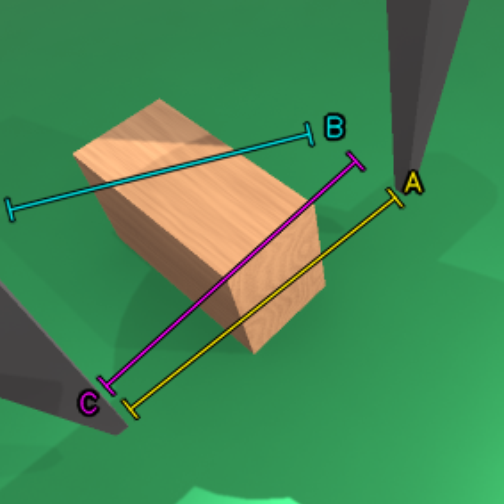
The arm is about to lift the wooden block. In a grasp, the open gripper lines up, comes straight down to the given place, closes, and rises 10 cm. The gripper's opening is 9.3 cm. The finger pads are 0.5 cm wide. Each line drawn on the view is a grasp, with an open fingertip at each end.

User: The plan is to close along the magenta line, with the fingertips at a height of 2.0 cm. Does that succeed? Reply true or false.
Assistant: true
